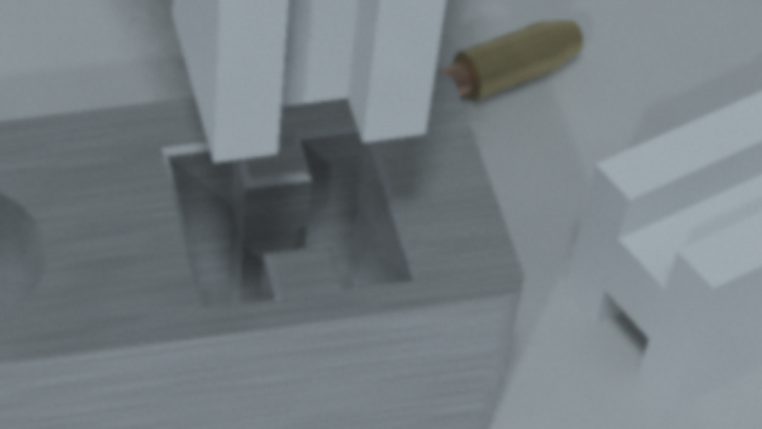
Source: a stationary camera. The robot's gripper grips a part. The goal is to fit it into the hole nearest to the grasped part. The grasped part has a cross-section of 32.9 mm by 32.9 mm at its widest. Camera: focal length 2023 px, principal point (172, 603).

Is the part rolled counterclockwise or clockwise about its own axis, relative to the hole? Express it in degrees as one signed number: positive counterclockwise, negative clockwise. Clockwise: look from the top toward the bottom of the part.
+0.8
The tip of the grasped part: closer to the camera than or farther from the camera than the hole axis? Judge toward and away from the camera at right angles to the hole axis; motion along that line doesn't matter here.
farther
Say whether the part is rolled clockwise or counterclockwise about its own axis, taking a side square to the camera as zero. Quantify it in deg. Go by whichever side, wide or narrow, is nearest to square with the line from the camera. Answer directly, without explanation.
counterclockwise, 15.9°
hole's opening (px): (288, 212)
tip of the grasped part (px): (296, 73)
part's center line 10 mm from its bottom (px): (300, 23)
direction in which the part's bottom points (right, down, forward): [-0.01, 0.54, 0.84]
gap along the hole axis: 2.89 cm
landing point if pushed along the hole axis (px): (286, 204)
